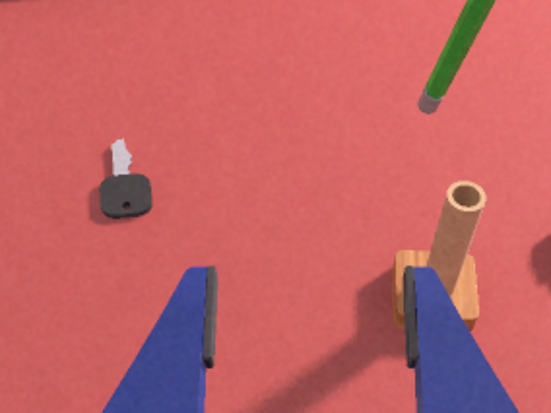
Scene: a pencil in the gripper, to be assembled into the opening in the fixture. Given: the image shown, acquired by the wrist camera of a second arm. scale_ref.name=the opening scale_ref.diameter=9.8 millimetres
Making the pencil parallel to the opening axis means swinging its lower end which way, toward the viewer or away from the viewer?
Toward
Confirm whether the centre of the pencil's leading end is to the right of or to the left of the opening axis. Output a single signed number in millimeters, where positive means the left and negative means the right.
21.1
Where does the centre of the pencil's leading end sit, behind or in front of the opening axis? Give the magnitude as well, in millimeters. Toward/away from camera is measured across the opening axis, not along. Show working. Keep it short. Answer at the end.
Lower end at [427, 106], opening at [466, 195]
Gap along the axis ≈ 13.0 mm
Pushed straight in, it lands at [421, 132]
Its miss has a component of 51.0 px away from the viewer
Scale that way ≈ 2.1 px/mm
Offset = 51.0 / 2.1 = 24.3 mm
Answer: Behind, 24.3 mm
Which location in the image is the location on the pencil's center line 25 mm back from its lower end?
[446, 67]
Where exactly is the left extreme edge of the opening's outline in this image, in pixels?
[452, 192]
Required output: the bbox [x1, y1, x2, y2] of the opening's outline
[452, 185, 480, 207]
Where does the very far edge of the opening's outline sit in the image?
[469, 185]
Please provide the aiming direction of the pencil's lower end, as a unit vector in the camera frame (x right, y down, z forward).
[-0.12, 0.30, 0.95]
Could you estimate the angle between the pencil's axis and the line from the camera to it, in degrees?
33 degrees
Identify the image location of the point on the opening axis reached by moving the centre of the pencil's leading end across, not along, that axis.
[474, 170]
